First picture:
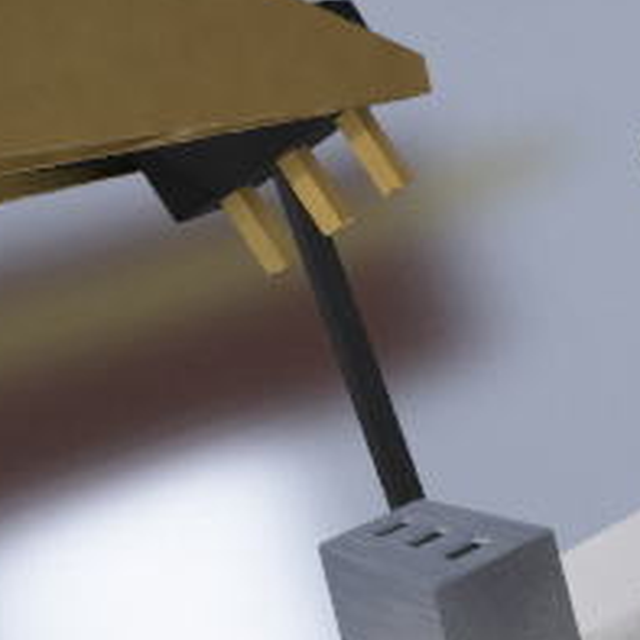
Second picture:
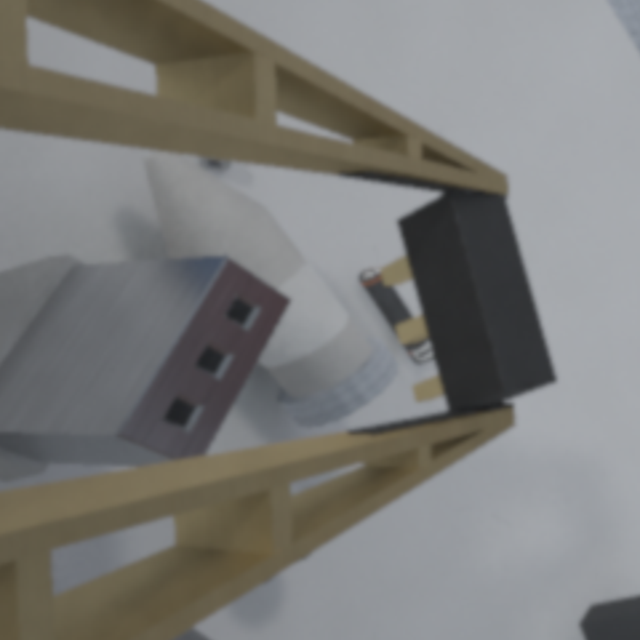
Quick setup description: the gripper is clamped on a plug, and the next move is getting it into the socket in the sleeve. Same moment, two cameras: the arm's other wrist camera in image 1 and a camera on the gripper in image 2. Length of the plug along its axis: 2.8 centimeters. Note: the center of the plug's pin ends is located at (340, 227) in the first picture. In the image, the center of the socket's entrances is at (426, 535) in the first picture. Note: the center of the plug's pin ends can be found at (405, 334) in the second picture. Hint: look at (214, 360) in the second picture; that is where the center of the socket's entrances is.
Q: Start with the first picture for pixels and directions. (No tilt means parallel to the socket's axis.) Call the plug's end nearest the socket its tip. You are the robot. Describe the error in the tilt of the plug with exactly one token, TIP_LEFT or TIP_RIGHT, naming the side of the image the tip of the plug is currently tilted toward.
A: TIP_RIGHT

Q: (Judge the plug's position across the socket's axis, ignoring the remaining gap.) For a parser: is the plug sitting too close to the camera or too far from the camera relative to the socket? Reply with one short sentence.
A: It is too far from the camera.

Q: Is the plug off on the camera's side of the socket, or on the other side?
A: the other side

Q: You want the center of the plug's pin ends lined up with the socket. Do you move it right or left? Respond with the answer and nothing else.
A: Right

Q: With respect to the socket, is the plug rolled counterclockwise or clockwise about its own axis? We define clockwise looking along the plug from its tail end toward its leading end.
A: Counterclockwise

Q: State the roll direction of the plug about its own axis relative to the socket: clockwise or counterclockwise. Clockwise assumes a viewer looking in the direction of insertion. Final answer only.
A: Counterclockwise
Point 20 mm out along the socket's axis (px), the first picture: (391, 400)
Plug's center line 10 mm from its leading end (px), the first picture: (303, 171)
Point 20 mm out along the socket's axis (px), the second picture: (286, 359)
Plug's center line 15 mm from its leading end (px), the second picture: (457, 311)
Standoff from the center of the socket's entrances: 46 mm
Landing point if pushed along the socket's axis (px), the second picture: (234, 338)
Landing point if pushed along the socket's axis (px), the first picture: (417, 526)

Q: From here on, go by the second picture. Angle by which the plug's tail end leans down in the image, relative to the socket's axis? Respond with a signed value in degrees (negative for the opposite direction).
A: -16

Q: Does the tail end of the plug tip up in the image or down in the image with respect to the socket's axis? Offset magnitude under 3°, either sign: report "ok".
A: Up
